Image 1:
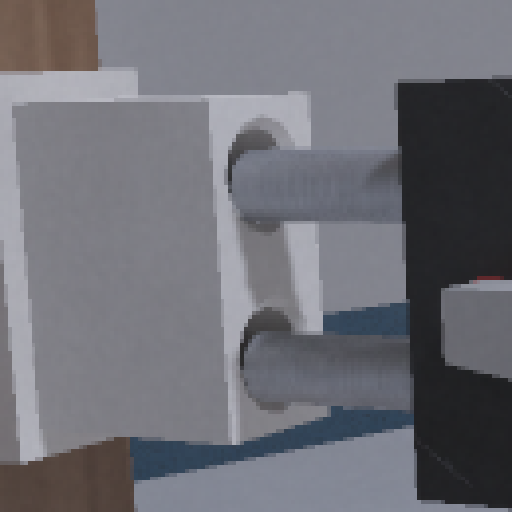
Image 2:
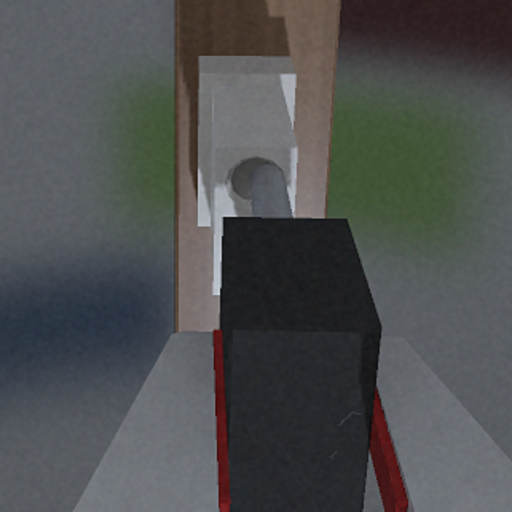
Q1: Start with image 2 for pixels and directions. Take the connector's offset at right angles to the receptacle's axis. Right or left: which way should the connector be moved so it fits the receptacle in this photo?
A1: left
